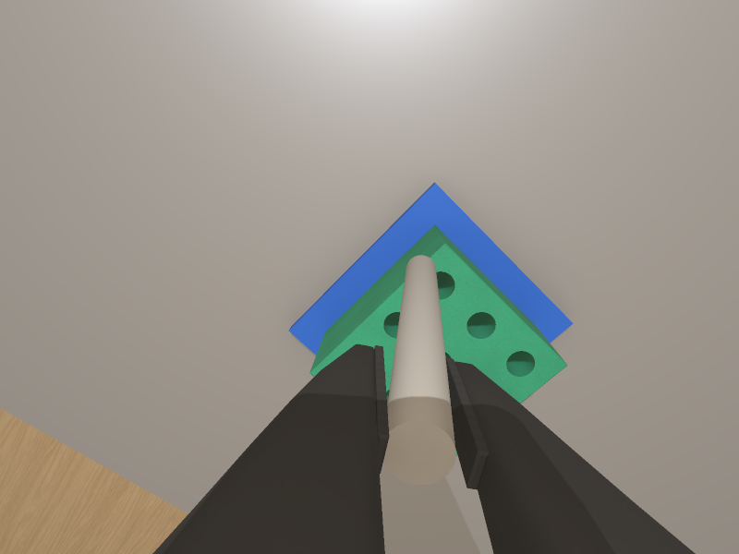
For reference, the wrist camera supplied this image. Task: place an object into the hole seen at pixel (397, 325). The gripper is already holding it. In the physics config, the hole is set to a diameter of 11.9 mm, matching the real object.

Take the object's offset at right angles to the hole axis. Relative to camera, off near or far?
Near
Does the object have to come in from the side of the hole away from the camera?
No
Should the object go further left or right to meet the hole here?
left
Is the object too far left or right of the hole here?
right
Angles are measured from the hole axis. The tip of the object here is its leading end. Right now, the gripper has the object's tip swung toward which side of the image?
Right
